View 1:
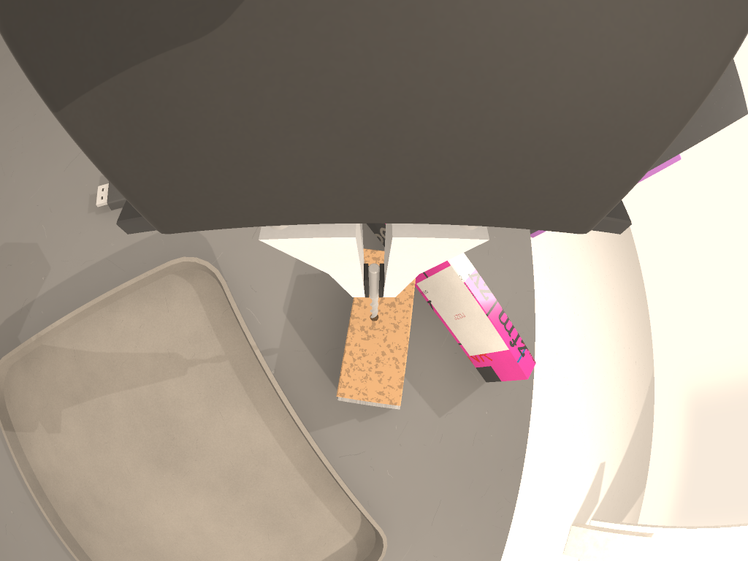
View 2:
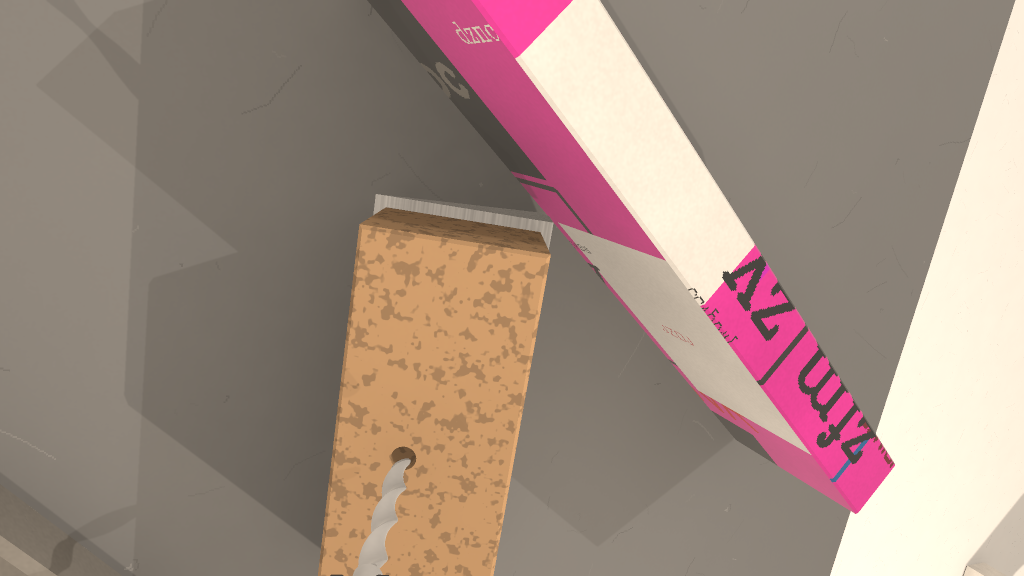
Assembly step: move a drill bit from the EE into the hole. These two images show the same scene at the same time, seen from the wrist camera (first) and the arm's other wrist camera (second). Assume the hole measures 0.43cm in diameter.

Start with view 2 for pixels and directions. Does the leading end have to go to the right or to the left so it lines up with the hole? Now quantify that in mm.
right, 0.1 mm
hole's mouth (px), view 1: (374, 317)
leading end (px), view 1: (374, 315)
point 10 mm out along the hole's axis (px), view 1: (374, 311)
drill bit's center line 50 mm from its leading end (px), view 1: (374, 272)
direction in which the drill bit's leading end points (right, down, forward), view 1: [0.00, 0.37, 0.93]
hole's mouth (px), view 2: (403, 458)
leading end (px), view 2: (400, 465)
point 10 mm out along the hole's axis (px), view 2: (395, 487)
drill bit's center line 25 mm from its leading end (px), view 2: (374, 553)
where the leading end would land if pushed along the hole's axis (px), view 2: (402, 458)
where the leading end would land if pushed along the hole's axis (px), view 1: (374, 317)
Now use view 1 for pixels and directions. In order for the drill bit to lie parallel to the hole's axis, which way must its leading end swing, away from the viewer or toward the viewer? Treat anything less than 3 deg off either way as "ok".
ok
